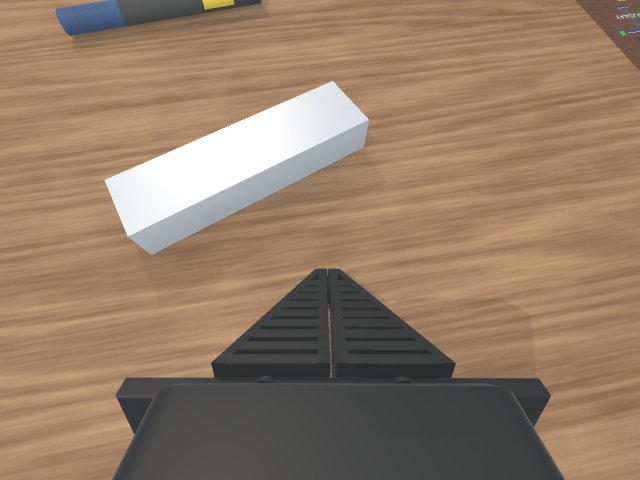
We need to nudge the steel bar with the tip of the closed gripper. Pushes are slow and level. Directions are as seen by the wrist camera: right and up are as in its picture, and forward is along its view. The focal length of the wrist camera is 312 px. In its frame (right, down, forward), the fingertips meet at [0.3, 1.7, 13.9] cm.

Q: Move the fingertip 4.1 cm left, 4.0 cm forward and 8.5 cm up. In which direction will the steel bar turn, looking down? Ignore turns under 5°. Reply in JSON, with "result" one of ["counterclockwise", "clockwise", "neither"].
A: {"result": "counterclockwise"}
